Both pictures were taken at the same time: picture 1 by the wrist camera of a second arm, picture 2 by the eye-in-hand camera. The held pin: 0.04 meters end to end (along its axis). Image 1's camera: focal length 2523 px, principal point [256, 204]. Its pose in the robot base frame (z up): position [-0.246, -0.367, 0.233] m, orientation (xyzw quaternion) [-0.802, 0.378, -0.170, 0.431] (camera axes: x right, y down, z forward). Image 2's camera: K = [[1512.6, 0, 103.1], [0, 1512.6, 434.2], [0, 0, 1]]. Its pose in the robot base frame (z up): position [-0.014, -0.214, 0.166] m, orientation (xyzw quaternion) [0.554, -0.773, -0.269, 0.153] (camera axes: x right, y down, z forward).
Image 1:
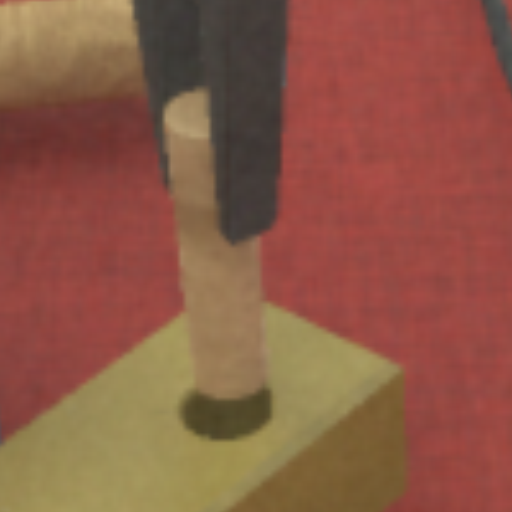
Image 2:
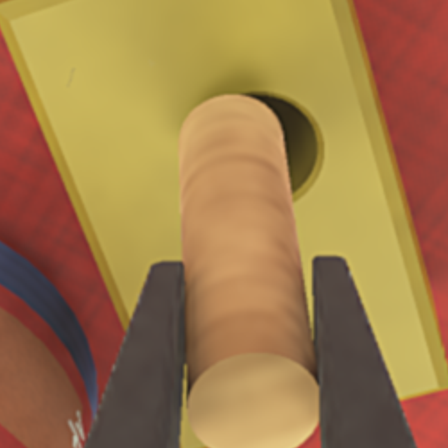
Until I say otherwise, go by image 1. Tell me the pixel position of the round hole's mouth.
[226, 407]
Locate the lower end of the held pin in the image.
[231, 373]
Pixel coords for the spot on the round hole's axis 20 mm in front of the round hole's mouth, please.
[216, 277]
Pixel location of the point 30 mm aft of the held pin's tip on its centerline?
[211, 181]
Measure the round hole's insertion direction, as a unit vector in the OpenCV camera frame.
[0.05, 0.82, 0.57]
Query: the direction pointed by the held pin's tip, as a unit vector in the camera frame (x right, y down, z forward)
[0.07, 0.79, 0.61]
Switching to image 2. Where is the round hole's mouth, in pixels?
[257, 153]
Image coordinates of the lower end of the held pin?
[230, 142]
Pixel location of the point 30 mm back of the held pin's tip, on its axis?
[247, 329]
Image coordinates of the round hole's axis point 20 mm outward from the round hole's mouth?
[262, 259]
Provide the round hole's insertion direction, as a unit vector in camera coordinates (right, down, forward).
[0.06, -0.59, 0.81]
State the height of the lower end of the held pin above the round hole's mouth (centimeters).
0.3 cm
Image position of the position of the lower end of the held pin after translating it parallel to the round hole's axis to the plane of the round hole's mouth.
[230, 130]
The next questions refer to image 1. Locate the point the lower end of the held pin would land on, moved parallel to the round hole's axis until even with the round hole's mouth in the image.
[232, 390]
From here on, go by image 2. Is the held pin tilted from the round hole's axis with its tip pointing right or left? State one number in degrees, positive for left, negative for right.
2
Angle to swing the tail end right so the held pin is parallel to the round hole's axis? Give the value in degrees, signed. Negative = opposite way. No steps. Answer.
-2
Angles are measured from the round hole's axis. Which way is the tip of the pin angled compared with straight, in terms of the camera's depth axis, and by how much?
Toward the camera, 2°
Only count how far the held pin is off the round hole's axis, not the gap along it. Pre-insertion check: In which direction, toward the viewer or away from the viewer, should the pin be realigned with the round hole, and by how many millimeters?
Away from the viewer, 2 mm
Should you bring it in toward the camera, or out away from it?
Out away from it
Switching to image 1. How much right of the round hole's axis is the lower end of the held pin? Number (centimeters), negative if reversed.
0.1
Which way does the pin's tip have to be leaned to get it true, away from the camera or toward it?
Toward
